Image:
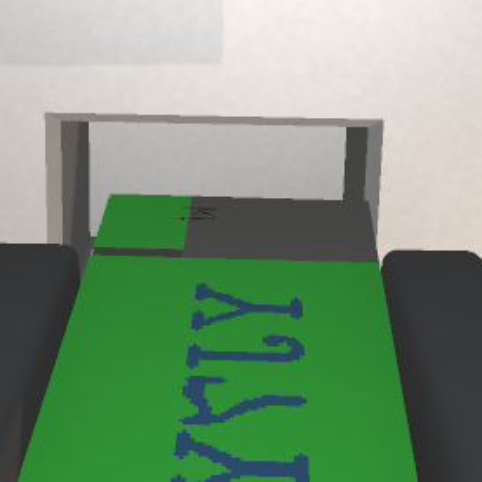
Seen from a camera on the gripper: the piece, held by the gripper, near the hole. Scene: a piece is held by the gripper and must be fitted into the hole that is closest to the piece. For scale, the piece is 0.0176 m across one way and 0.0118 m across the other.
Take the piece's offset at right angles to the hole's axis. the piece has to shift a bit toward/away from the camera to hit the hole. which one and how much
away, 3.3 mm
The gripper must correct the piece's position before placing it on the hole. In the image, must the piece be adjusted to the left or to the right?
To the left
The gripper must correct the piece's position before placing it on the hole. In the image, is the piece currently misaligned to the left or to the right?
To the right
